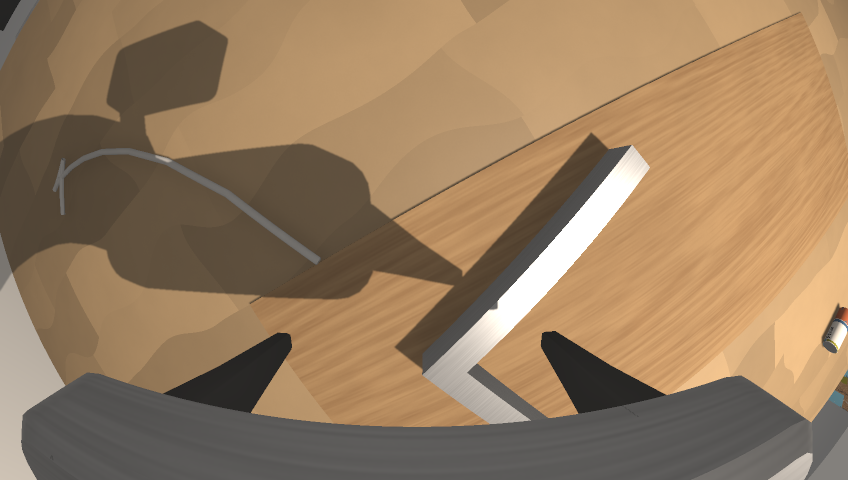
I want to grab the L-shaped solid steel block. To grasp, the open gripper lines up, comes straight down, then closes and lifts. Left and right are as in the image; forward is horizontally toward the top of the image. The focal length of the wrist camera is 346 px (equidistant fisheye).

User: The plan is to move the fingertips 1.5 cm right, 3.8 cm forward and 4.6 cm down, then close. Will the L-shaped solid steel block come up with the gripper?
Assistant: No.

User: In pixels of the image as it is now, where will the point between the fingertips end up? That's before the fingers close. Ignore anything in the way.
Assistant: (448, 232)

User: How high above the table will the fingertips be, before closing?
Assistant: 0.8 cm
